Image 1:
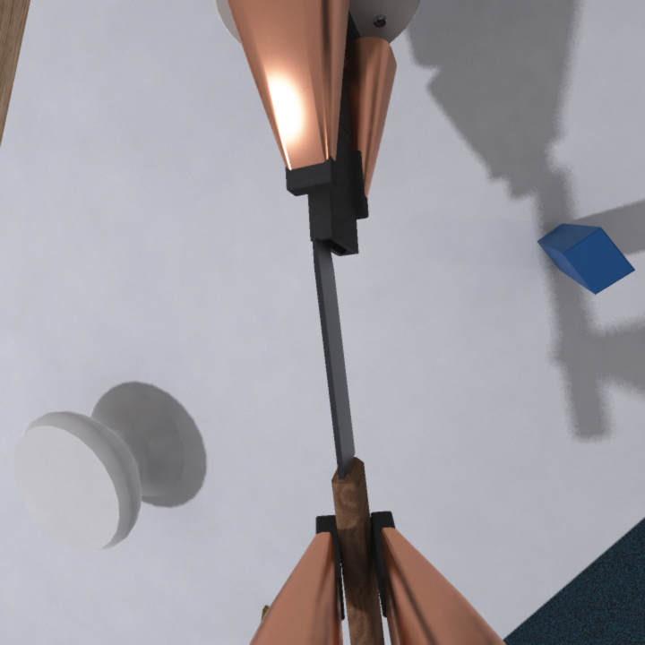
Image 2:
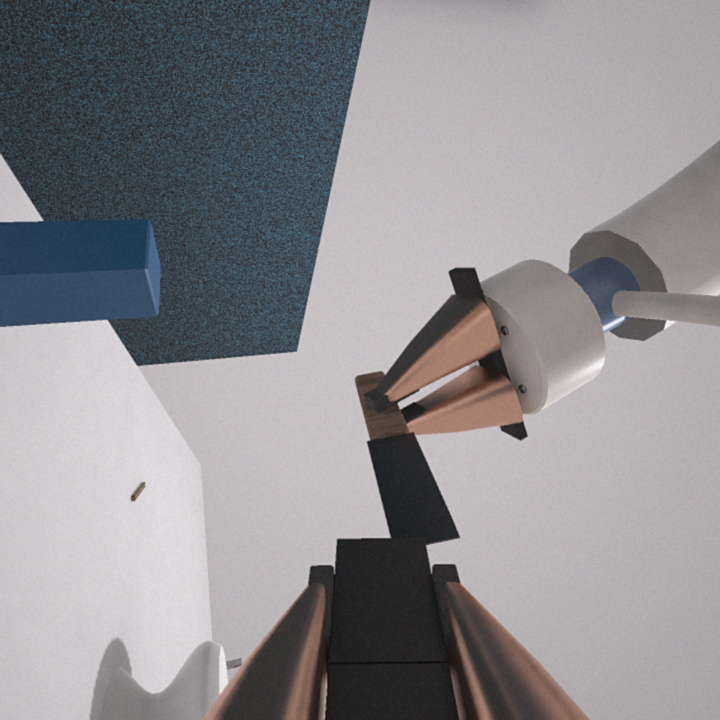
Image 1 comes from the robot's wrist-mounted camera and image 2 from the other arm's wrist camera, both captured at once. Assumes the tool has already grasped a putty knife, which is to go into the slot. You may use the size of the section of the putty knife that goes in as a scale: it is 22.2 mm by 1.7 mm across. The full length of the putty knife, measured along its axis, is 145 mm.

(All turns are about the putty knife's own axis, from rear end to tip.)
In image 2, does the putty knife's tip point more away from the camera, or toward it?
Toward
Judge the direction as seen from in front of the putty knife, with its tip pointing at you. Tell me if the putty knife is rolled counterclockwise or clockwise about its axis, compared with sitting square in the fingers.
Clockwise
